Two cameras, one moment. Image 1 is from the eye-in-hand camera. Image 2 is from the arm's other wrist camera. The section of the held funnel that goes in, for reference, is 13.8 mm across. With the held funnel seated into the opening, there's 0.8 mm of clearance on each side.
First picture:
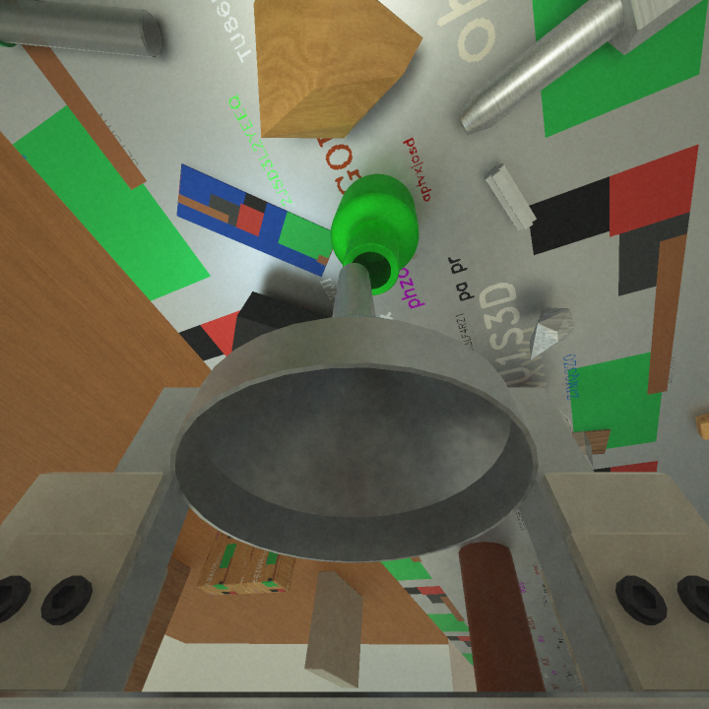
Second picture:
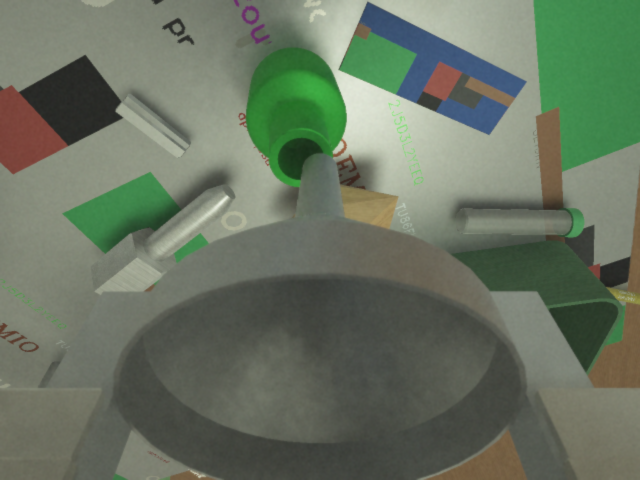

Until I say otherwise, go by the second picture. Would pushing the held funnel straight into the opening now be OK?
No. Swing the held funnel's rear end 5° to the right, pivoting on its leading end. Shift the held funnel 6 mm to the left and 1 mm nearer to the camera. Then slide it straight in.
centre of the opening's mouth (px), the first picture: (370, 271)
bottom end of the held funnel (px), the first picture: (354, 276)
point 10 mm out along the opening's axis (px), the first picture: (369, 283)
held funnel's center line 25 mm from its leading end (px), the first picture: (354, 315)
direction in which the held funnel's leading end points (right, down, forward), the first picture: [0.00, -0.62, 0.79]
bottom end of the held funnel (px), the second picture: (319, 169)
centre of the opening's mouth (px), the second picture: (301, 159)
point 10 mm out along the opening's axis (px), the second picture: (302, 174)
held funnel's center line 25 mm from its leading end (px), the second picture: (319, 213)
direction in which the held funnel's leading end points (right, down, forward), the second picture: [0.00, -0.62, 0.79]
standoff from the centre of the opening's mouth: 6 mm
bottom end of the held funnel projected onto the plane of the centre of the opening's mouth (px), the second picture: (318, 160)
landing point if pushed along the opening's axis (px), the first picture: (355, 269)
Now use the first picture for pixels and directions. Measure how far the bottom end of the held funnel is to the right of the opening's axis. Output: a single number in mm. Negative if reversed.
-6
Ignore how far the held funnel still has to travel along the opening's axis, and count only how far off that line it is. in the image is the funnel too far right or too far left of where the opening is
too far left
